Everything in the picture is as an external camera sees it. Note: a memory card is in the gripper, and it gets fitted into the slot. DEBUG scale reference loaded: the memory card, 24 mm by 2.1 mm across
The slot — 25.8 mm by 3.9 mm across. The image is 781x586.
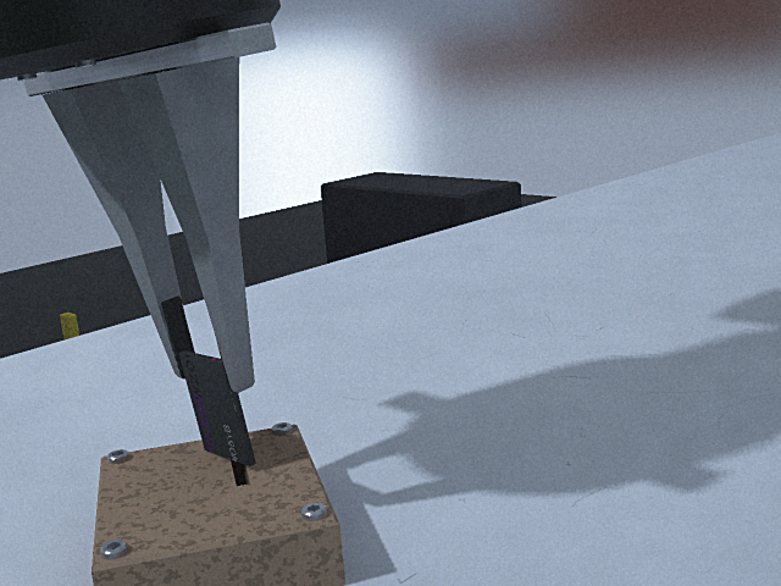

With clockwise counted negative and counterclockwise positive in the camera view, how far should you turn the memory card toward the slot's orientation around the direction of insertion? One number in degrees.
-29°

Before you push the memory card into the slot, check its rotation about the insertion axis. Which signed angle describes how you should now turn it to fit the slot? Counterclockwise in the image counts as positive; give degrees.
-29°

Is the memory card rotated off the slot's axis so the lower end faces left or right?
Right

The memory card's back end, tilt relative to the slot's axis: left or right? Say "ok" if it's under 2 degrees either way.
Left

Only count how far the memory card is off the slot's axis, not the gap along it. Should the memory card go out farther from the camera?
No

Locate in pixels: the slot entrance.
[238, 466]

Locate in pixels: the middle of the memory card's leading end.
[229, 457]

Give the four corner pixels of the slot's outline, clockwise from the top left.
[228, 449], [240, 447], [250, 483], [236, 486]

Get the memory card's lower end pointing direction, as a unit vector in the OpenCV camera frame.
[0.19, 0.94, 0.27]

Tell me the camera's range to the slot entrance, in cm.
28.6 cm

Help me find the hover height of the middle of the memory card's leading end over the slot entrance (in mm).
1.1 mm

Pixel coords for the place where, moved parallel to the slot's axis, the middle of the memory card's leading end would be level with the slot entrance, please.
[230, 460]
